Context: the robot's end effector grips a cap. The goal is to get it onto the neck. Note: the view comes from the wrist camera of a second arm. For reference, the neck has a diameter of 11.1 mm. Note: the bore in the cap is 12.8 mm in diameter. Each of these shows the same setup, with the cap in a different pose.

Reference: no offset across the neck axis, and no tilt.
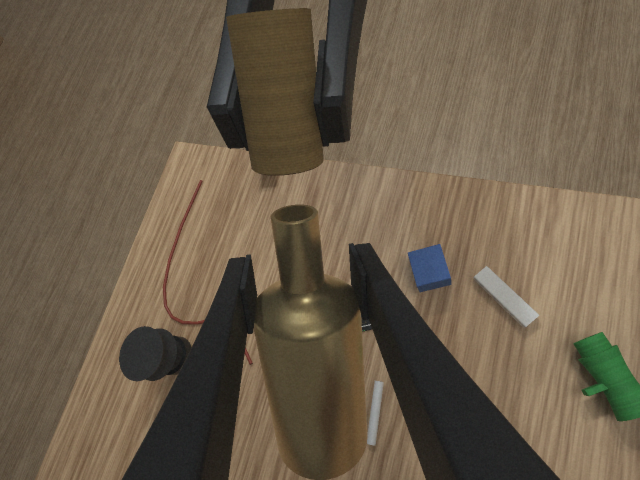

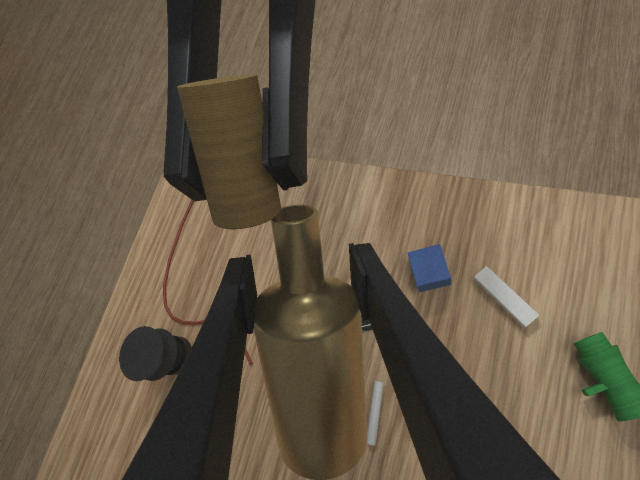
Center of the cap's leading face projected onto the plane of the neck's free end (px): (248, 218)
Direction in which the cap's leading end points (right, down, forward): [0.13, 0.89, 0.43]

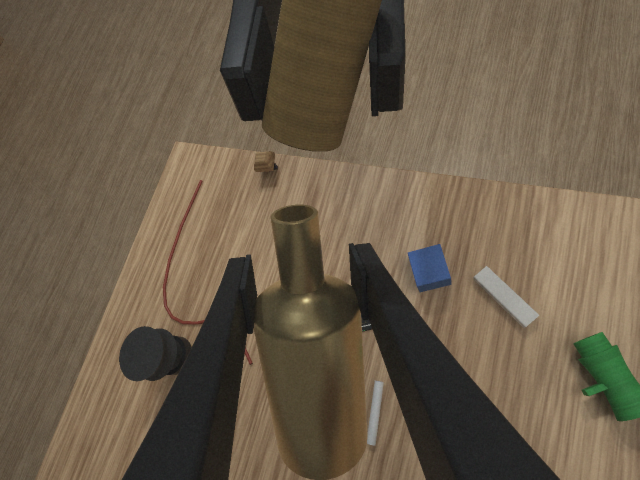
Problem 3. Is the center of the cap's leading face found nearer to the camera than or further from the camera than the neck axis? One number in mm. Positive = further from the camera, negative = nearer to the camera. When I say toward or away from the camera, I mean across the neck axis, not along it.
-6.7
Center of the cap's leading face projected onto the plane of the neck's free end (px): (311, 223)
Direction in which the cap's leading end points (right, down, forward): [-0.23, 0.81, 0.54]

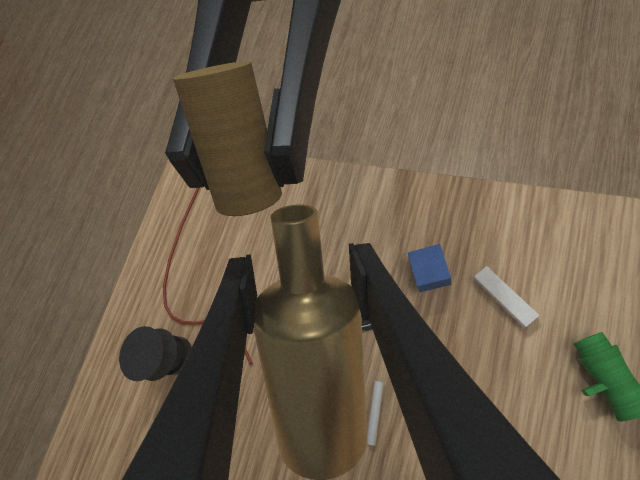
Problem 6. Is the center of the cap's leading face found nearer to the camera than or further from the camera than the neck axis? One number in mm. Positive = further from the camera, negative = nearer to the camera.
4.2
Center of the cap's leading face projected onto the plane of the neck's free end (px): (251, 212)
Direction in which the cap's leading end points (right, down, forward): [0.17, 0.86, 0.49]

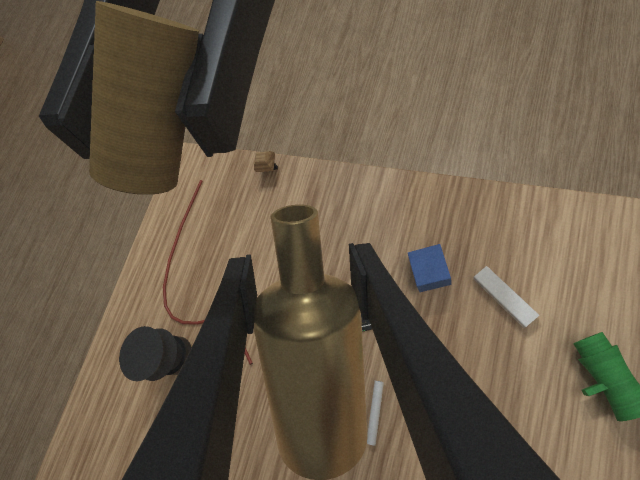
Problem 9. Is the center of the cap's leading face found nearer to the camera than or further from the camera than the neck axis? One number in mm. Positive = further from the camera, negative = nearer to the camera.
-0.9
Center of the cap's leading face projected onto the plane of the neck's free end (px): (154, 242)
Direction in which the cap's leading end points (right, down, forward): [-0.28, 0.86, 0.42]

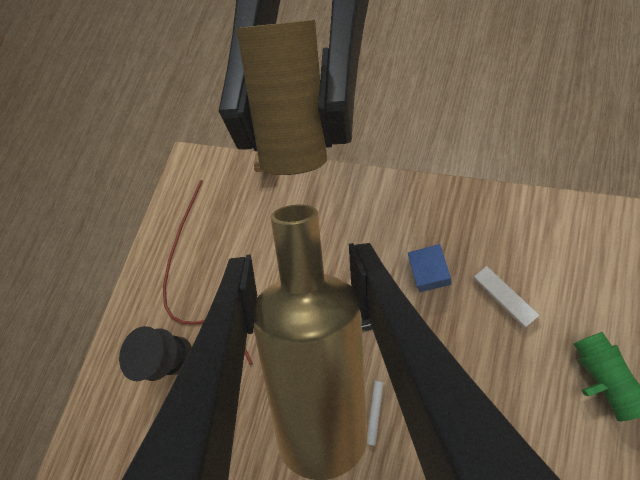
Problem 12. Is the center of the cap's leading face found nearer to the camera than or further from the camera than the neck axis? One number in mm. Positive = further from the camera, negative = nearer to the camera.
6.1
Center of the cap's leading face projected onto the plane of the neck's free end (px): (298, 203)
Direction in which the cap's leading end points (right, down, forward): [0.09, 0.88, 0.47]

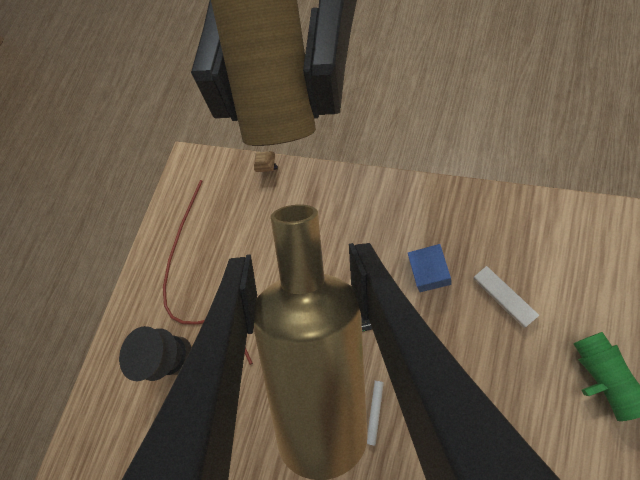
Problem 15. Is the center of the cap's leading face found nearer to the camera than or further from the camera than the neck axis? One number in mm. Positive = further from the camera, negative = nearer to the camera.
1.1
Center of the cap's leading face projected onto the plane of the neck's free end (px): (289, 212)
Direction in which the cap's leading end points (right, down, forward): [0.14, 0.89, 0.43]

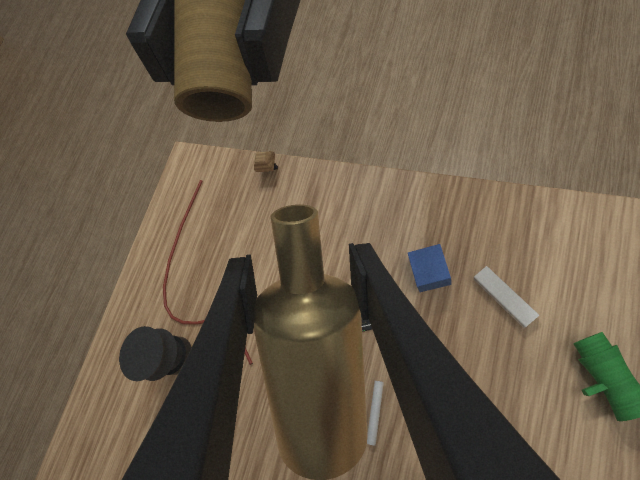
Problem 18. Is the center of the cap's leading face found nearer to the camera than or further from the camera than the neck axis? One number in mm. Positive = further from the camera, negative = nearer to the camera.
4.6
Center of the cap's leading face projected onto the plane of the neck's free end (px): (235, 214)
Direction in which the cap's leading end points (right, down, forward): [0.05, 0.99, -0.14]
